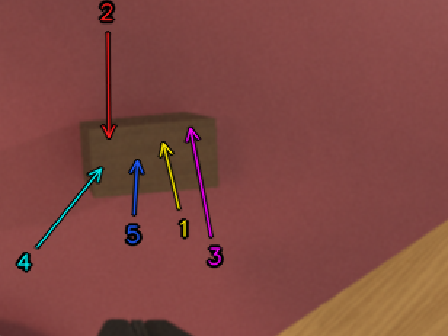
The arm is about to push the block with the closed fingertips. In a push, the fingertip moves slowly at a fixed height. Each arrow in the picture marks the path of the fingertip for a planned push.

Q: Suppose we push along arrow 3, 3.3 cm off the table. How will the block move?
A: It slides, and turns counterclockwise by about 45° (seen from above).
